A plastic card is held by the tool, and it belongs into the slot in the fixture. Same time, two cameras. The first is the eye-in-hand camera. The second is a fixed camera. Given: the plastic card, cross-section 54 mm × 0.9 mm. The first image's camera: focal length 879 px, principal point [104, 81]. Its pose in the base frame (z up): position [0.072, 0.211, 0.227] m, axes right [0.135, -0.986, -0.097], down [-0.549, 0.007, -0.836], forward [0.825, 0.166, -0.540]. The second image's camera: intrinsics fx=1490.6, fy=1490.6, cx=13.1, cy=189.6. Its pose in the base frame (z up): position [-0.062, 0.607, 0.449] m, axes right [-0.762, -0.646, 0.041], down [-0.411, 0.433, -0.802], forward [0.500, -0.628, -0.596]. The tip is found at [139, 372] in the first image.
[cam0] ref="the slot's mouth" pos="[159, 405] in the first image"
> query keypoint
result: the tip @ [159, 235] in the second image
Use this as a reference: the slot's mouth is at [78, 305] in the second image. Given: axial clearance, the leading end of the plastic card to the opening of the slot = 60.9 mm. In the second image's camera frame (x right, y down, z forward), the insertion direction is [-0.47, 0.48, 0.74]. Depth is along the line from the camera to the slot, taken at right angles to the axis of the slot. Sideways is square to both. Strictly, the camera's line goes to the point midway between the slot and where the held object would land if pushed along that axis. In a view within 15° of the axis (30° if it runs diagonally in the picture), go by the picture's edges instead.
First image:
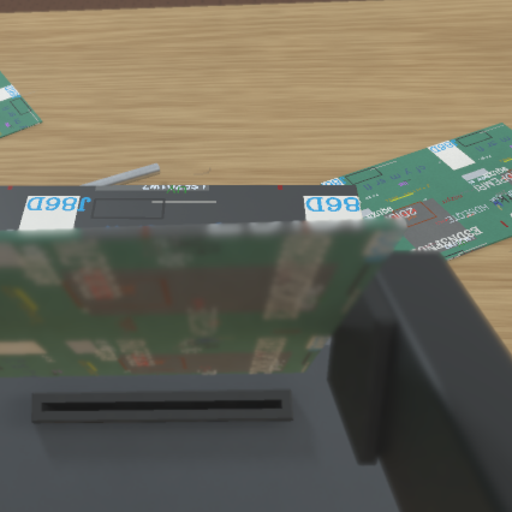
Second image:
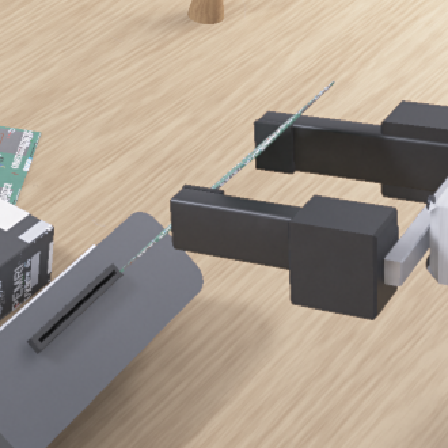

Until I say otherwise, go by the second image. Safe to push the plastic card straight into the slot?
Yes. It's lined up and straight, so guide it straight in.
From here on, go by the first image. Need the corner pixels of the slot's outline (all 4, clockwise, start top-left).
[43, 402], [279, 399], [280, 408], [43, 411]
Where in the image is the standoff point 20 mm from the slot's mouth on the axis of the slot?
[154, 397]
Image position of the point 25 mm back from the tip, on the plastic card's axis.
[125, 350]
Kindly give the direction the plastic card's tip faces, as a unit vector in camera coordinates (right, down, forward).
[0.12, 0.42, 0.90]
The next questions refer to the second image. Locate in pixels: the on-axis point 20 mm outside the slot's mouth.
[104, 283]
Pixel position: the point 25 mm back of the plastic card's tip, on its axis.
[196, 203]
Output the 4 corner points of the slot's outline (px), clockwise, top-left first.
[38, 338], [113, 269], [116, 273], [41, 342]
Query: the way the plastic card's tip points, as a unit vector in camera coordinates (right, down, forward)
[-0.46, 0.48, 0.74]
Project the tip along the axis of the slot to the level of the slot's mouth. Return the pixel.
[78, 304]
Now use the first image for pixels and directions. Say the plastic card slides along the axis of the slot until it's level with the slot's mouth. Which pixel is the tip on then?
[160, 403]
